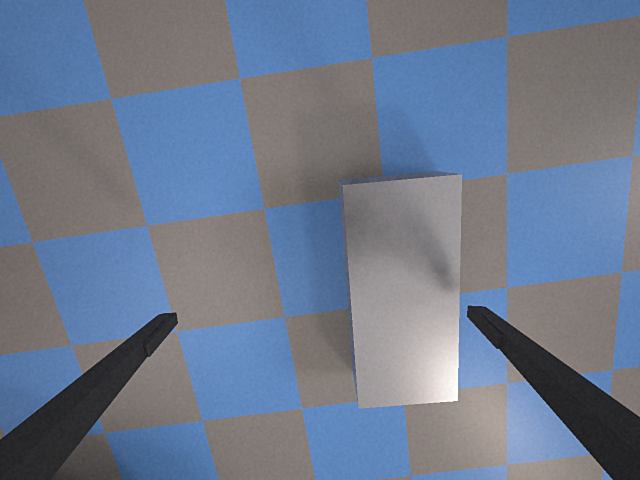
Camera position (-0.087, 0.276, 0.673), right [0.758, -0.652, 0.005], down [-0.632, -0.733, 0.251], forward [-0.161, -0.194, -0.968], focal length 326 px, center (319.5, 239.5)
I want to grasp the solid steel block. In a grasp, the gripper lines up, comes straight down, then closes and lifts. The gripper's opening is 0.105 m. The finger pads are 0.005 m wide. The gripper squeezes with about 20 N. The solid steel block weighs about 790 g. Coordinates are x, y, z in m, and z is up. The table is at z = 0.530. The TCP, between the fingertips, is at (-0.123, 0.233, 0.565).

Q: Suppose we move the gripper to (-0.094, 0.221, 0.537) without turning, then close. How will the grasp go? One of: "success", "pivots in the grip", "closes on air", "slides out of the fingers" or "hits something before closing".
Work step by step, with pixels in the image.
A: Open fingertips: (270, 266) and (508, 261)
Their height above the table: 0.007 m
Way in: clear.
The fingers overlap it by 0.018 m from their tips.
Width at the pads: 0.042 m
Once gripped, the pads press on it about 5° from head-on.
Weight: about 790 g
Center of mass: (398, 290), 0.010 m horizontally from the middle of where it's gripped
The pads can hold that.
Answer: success
